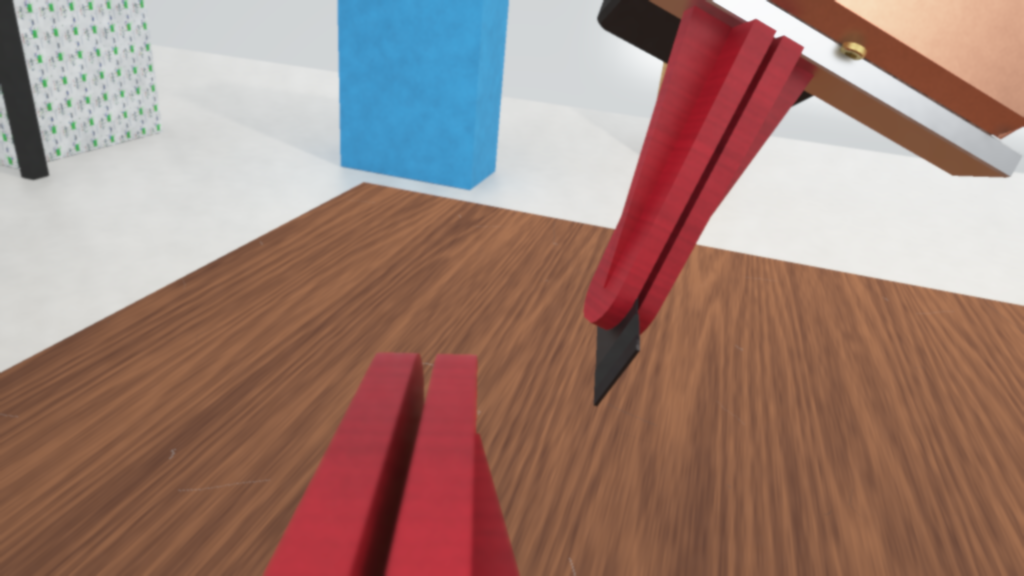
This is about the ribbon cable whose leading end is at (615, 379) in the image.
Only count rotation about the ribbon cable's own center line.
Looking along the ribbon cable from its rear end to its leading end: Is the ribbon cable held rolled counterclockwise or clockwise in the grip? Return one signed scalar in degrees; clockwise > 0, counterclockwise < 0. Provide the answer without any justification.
5

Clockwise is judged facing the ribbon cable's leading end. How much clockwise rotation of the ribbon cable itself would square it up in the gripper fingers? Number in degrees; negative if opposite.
5

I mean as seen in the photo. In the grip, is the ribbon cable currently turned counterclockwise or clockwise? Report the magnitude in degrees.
Counterclockwise, 5 degrees

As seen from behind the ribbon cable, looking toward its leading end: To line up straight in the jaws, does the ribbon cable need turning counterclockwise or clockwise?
Counterclockwise
